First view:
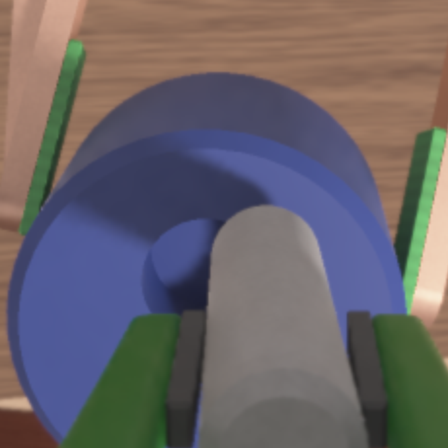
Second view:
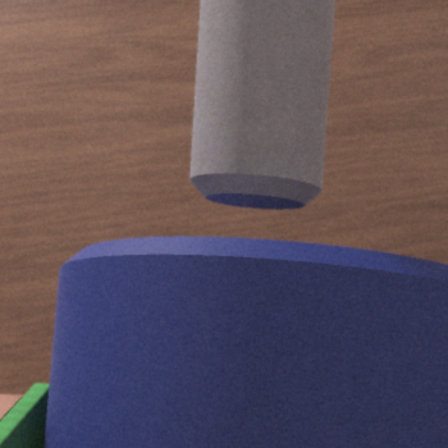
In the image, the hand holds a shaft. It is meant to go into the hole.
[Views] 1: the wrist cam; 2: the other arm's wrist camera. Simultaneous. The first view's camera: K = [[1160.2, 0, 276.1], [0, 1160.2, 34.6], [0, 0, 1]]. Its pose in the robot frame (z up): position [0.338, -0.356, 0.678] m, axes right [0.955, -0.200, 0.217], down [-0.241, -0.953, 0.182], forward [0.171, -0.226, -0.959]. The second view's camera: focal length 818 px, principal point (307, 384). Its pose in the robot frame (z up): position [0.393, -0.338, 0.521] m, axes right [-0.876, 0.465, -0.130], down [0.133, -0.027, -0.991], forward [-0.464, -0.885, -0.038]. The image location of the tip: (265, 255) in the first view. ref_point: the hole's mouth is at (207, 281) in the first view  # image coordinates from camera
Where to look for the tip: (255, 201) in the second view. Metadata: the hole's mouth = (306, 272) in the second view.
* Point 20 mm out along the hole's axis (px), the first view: (197, 346)
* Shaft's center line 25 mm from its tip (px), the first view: (271, 320)
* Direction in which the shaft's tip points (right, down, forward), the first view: [-0.04, -0.10, 0.99]
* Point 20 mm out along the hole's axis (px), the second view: (320, 102)
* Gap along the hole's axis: 5.9 mm
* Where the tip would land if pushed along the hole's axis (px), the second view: (250, 256)
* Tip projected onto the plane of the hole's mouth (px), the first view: (265, 239)

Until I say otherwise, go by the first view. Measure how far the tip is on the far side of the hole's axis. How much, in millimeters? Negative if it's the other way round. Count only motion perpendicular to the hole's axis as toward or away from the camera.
-6.8

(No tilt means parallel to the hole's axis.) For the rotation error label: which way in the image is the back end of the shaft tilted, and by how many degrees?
Right, 2°

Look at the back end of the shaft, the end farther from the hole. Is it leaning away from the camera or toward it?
Toward it
